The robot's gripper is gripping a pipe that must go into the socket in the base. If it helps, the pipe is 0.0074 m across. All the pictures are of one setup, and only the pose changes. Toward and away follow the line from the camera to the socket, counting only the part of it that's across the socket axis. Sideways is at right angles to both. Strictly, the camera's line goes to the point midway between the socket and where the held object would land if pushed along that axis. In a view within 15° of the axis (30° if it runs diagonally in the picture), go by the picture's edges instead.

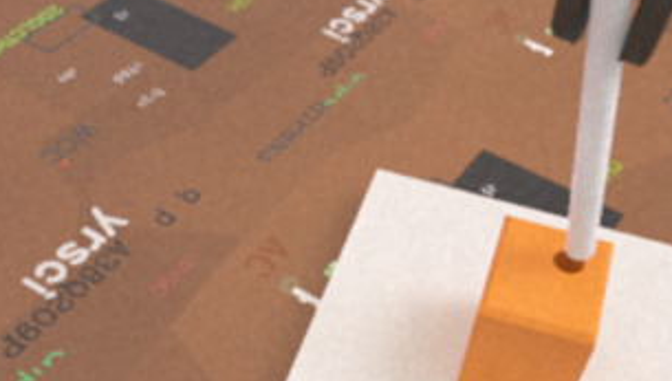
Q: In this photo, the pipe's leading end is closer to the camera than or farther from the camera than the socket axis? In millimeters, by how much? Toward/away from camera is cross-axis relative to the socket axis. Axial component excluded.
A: Closer, 0.1 mm
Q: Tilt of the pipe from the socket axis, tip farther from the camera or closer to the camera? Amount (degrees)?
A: Farther, 6°
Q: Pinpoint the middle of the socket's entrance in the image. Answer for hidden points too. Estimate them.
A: (569,261)
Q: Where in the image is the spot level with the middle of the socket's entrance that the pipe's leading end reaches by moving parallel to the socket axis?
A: (574,263)
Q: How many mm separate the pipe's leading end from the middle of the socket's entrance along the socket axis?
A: 5.4 mm

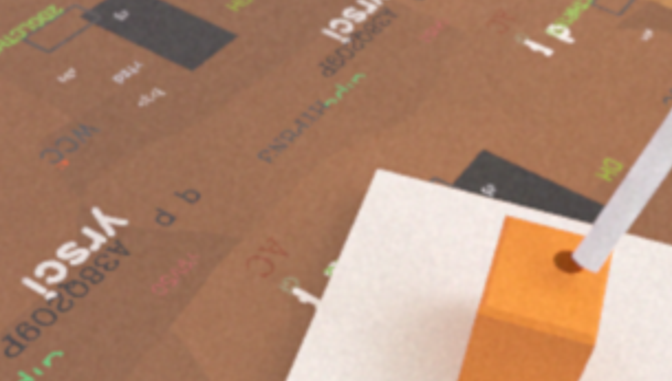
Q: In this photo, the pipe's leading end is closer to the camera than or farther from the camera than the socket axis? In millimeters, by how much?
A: Closer, 5.7 mm
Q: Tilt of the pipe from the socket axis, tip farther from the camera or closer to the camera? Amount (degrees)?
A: Closer, 26°
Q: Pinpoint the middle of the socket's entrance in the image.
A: (569,261)
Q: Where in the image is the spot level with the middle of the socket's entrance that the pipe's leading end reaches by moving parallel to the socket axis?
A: (577,281)
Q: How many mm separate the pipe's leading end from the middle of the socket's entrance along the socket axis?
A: 7.1 mm

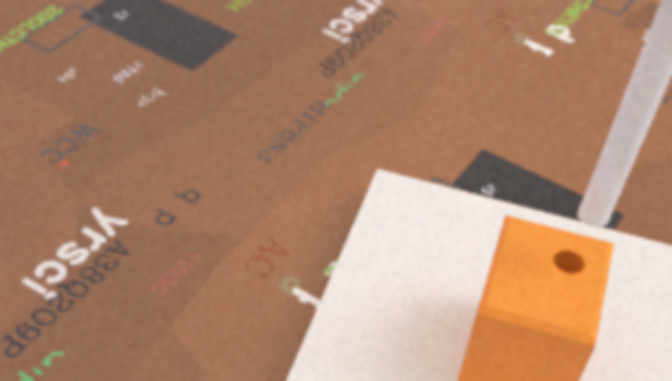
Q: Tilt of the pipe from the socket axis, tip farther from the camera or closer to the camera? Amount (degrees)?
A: Farther, 2°
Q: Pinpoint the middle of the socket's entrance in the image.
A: (569,261)
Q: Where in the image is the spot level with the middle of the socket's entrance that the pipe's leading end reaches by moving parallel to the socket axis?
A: (574,263)
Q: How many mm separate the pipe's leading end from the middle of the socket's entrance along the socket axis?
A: 16.9 mm

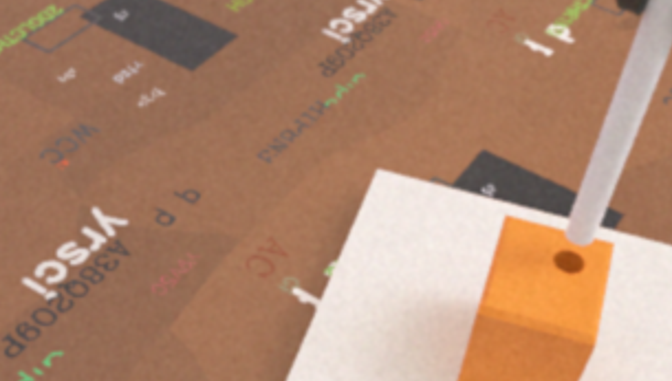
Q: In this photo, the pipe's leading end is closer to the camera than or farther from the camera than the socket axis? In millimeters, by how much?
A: 0.0 mm
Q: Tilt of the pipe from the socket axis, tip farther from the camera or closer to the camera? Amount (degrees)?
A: 0°
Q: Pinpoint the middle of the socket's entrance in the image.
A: (569,261)
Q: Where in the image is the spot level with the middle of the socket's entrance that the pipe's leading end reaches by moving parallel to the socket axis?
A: (569,261)
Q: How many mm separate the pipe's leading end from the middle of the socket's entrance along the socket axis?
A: 9.9 mm

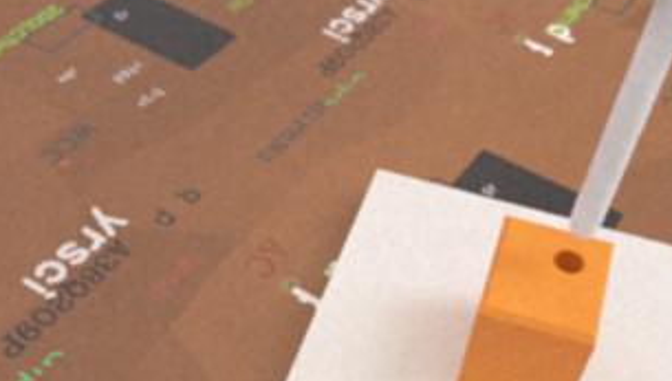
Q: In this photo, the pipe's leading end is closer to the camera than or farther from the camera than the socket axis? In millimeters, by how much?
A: Closer, 2.4 mm
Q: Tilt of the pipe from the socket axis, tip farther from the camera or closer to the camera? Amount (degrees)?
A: Closer, 2°
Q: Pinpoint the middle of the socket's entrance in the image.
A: (569,261)
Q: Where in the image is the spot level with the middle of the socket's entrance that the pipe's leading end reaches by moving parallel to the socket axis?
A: (567,268)
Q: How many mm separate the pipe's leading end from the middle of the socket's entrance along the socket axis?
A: 14.5 mm

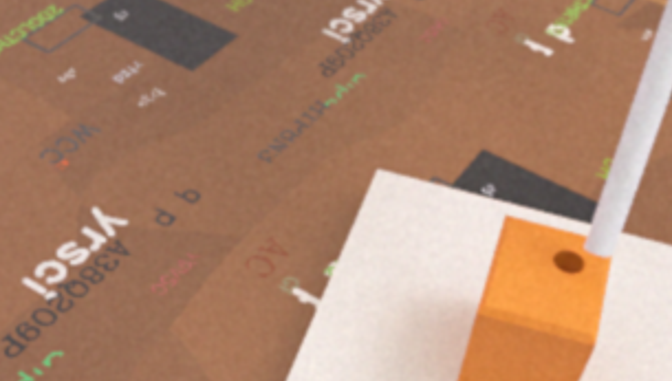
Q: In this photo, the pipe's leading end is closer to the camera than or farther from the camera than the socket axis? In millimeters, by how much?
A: Closer, 0.2 mm
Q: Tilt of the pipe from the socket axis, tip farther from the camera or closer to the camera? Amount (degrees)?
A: Closer, 27°
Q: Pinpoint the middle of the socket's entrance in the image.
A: (569,261)
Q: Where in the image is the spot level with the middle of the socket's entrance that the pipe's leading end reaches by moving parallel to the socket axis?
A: (590,269)
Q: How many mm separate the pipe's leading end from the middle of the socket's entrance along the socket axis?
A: 7.0 mm

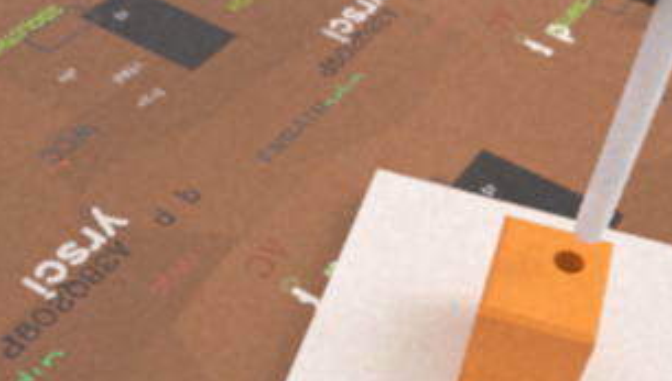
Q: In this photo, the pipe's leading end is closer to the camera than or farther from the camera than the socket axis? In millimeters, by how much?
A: Closer, 3.3 mm
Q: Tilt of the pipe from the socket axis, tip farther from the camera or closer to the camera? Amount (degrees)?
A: 0°
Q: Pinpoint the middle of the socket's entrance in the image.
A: (569,261)
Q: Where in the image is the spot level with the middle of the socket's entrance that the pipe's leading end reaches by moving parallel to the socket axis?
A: (572,272)
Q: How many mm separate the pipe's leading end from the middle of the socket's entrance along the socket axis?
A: 14.7 mm

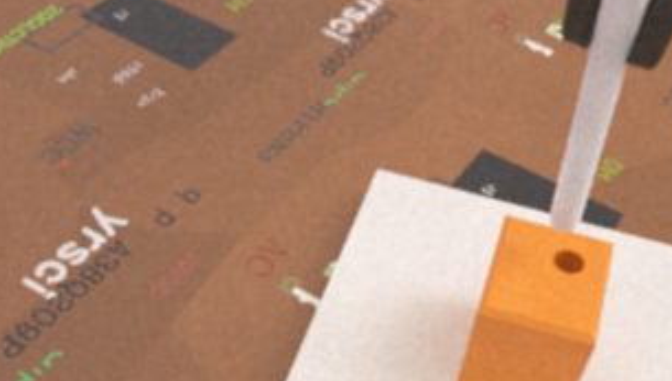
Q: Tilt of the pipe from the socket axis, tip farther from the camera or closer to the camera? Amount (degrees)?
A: Farther, 16°
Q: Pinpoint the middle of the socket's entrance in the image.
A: (569,261)
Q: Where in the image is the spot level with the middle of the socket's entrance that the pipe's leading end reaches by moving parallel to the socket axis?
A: (551,256)
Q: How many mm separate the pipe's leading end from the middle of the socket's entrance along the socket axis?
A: 13.3 mm
